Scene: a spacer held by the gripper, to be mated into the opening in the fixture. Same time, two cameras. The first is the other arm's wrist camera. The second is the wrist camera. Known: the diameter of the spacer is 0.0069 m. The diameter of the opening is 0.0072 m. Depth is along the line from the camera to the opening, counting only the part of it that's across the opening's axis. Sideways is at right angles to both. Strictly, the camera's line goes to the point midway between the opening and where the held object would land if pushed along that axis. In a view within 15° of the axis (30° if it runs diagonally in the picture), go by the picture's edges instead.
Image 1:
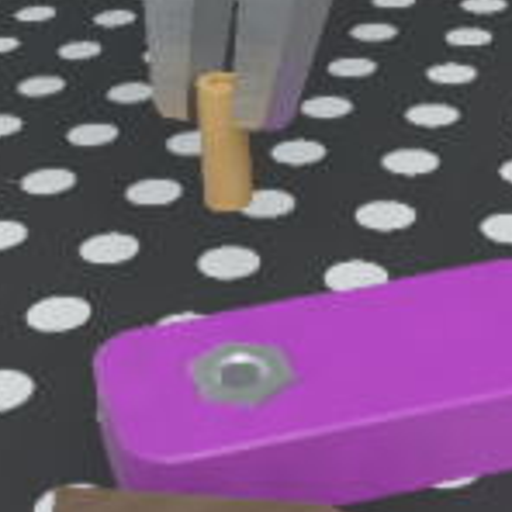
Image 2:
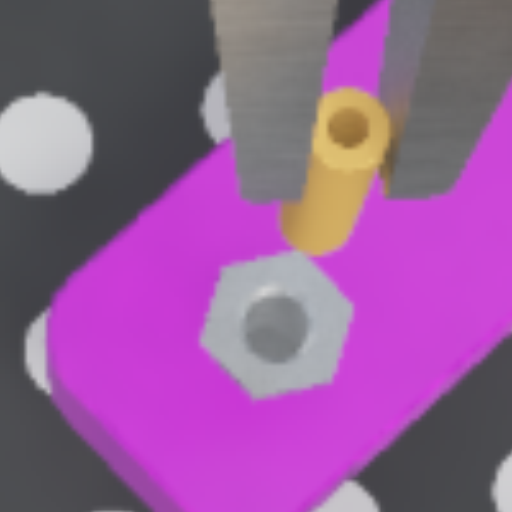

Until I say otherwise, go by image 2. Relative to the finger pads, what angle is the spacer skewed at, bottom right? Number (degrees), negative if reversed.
0

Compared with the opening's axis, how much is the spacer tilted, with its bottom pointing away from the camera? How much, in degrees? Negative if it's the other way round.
0
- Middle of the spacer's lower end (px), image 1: (228, 200)
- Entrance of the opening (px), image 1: (239, 370)
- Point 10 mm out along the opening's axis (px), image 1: (236, 315)
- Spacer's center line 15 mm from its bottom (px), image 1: (222, 106)
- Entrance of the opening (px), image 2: (277, 323)
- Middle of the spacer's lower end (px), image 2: (315, 218)
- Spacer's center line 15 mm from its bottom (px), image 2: (341, 148)
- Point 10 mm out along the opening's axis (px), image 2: (288, 292)
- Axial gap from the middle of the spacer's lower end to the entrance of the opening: 30 mm
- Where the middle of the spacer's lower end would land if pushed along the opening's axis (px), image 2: (277, 323)
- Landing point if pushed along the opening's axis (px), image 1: (239, 370)
